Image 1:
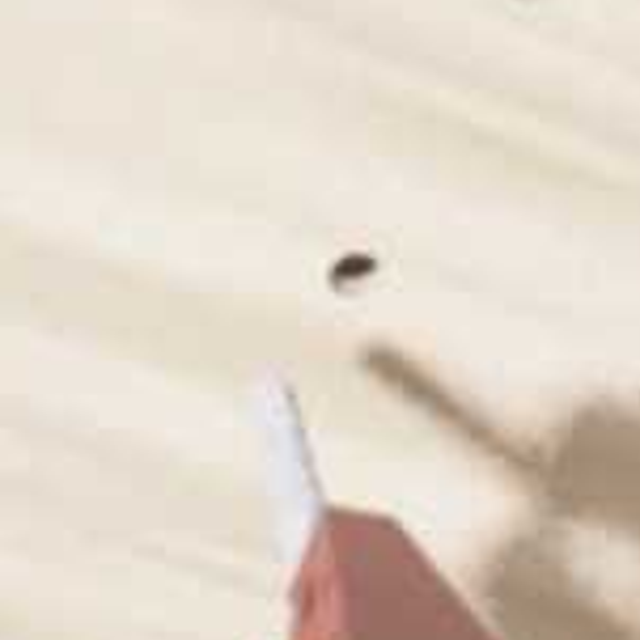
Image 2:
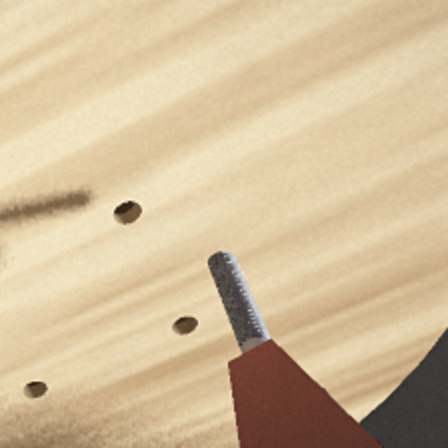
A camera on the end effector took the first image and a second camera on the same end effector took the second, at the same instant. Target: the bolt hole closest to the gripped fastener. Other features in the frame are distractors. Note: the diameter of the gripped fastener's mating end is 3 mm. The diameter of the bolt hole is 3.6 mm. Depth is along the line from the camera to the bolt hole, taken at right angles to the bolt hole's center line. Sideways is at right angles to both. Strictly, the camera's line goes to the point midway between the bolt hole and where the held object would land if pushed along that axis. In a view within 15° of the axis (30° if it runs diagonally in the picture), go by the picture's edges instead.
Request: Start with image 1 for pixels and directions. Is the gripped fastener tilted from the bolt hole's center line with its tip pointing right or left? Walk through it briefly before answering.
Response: Tip at [269, 396]
10 mm back along its center line: [301, 515]
If it were straight, that would be at [274, 506]
The difference has a component of 27.1 px right
At about 17.69 px/mm, that's 27.1 / 17.69 = 1.5 mm
Its rear end leans asin(1.5 / 10) = 9° that way, so its tip points left
Final answer: left
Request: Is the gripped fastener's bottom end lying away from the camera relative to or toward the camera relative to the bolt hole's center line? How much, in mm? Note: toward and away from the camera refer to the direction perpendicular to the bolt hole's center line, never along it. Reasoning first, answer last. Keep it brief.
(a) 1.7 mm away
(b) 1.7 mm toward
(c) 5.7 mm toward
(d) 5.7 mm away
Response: Image 1: tip at [269, 396], bolt hole at [355, 276]
Image 2: tip at [221, 260], bolt hole at [127, 212]
Let g be the gap along the axis, d the offset away from image 1's camera, and s the offset to the right in image 1
s ≈ -5.7 mm
In image 1 it looks 6.5 mm out along the axis: 0.58 g + 0.81 d + 0.02 s = 6.5
In image 2 it looks 8.7 mm out along the axis: 0.68 g - 0.66 d + 0.32 s = 8.7
Solving: g = 13.8 mm, d = -1.7 mm
Final answer: b
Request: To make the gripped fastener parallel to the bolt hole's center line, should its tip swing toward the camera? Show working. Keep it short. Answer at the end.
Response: If it were straight, the gripped fastener would be seen about 38° from end-on
It's seen about 44° from end-on
Its rear end leans 44 - 38 = 6° away from the camera, so its tip points toward the camera
Final answer: no
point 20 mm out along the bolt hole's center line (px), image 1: [372, 480]
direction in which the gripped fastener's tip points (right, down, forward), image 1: [-0.15, -0.75, 0.64]
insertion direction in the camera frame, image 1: [0.01, -0.71, 0.71]
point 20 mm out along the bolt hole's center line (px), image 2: [199, 333]
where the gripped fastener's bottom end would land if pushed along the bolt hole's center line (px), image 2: [167, 185]
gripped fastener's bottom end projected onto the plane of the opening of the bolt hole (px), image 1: [264, 260]
